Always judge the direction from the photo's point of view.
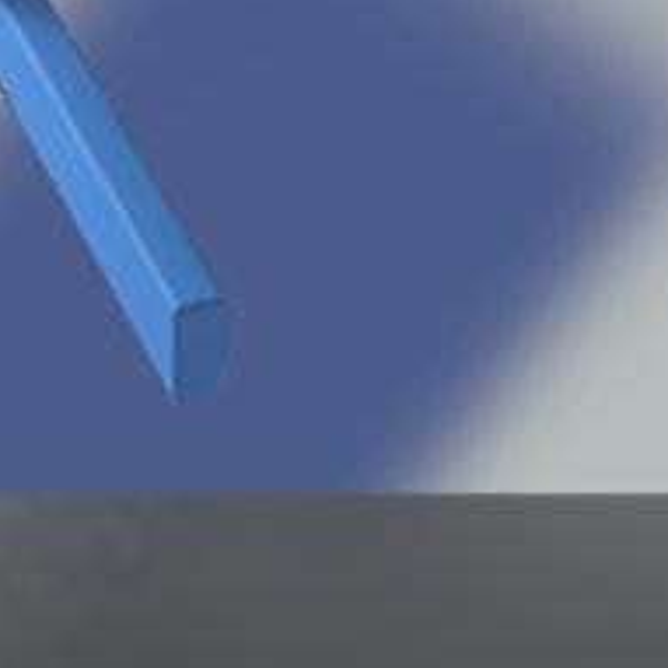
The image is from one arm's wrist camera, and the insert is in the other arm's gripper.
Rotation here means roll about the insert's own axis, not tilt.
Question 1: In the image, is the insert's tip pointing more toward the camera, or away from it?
Toward
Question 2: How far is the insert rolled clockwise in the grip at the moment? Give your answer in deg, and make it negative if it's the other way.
+16
